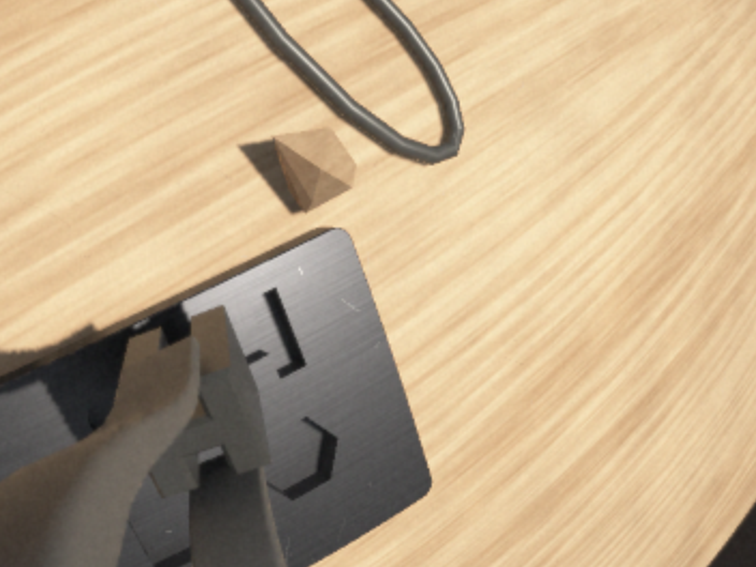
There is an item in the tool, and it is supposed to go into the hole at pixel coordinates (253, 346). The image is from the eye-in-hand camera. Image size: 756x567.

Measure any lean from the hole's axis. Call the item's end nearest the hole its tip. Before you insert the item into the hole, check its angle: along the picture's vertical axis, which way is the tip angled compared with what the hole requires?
Up
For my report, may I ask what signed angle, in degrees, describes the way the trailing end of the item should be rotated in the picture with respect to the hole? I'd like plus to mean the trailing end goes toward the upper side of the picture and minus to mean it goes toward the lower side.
+13°
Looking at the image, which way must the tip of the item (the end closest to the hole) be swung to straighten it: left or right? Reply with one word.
left
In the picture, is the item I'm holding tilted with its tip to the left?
No
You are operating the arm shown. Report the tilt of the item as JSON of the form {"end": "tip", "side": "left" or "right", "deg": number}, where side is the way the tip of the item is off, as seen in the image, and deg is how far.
{"end": "tip", "side": "right", "deg": 14}
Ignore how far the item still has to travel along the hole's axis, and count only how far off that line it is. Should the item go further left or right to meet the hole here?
right
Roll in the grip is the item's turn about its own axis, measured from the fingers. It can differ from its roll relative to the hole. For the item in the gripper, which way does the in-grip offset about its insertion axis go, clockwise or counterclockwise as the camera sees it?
clockwise
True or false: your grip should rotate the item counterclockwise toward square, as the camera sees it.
True
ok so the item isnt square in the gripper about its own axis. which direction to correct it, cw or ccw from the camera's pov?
ccw
